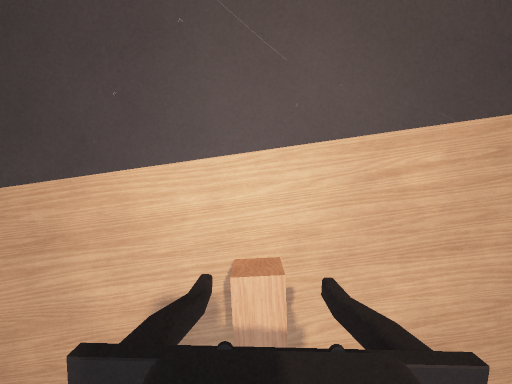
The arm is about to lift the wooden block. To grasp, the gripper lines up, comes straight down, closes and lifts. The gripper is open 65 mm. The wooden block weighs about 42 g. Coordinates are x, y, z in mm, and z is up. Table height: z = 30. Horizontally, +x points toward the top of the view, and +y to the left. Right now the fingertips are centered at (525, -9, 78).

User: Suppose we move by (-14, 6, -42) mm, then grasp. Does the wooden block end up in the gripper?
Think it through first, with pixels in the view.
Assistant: Open fingertips: (215, 272) and (296, 275)
Their height above the table: 6 mm
Way in: clear.
The fingers overlap it by 24 mm from their tips.
Width at the pads: 38 mm
Once gripped, the pads press on it about 5° from head-on.
Weight: about 42 g
Center of mass: (259, 304), 20 mm horizontally from the middle of where it's gripped
The pads can hold that.
Answer: Yes.

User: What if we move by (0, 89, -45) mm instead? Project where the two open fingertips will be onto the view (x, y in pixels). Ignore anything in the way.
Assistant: (113, 254) and (194, 257)

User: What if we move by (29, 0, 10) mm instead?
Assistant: (207, 241) and (329, 245)
